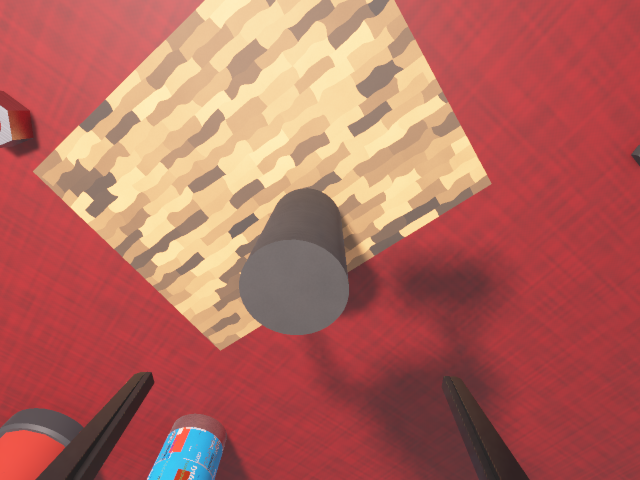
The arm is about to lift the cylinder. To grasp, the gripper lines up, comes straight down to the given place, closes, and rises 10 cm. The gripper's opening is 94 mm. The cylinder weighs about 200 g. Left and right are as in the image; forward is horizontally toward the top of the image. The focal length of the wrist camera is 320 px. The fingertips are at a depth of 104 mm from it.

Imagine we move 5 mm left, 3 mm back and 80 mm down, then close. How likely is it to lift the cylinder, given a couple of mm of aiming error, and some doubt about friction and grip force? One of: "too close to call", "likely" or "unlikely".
likely

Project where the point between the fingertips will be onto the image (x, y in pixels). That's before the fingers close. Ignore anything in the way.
(299, 271)

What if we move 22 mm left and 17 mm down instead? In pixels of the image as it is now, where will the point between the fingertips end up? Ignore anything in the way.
(243, 341)

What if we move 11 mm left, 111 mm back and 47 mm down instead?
(289, 457)

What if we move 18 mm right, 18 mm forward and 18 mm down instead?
(351, 302)

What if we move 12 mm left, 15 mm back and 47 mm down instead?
(281, 324)

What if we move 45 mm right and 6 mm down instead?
(430, 367)
